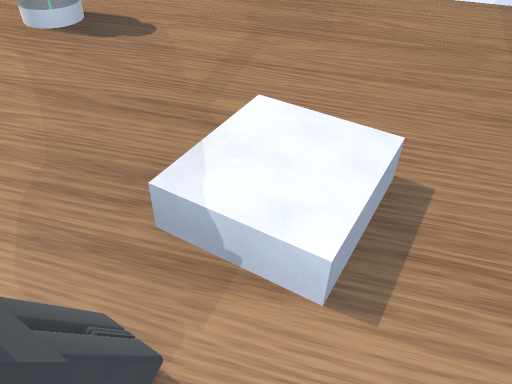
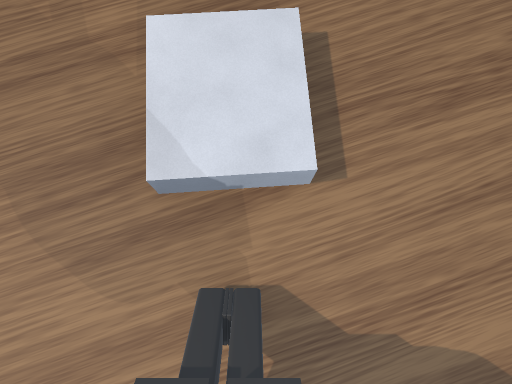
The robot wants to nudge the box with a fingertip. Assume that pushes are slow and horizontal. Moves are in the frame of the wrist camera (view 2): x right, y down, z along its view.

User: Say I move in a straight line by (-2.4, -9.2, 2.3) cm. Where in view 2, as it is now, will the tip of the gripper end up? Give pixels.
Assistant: (186, 111)

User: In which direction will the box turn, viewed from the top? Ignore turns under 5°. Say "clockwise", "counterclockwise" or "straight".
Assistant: clockwise
